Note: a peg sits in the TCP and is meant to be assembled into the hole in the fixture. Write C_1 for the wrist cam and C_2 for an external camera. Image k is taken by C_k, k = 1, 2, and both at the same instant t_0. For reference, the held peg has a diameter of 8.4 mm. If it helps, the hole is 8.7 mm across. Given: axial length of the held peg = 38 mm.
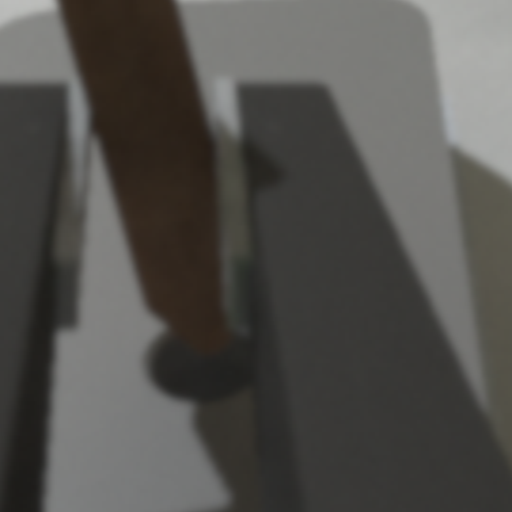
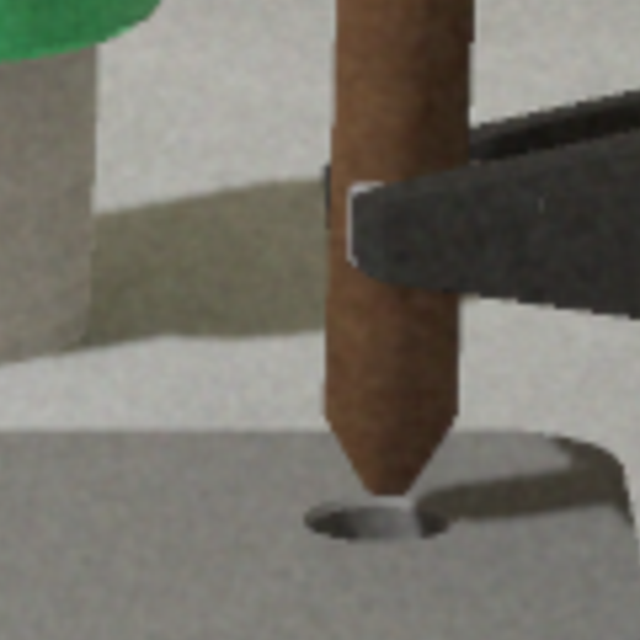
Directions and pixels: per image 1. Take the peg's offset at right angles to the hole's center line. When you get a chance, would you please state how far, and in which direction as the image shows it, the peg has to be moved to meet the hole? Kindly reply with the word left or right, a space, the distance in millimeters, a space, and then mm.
left 0.7 mm
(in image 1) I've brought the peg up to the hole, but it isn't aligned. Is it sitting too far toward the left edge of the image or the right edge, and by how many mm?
The right edge, 0.7 mm
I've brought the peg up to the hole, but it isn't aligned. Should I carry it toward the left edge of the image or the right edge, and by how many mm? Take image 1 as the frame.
The left edge, 0.7 mm
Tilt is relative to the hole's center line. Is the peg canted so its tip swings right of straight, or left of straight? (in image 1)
Right
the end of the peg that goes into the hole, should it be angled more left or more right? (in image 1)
left
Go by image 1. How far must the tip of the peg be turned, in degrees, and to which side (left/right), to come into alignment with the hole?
7 degrees, left
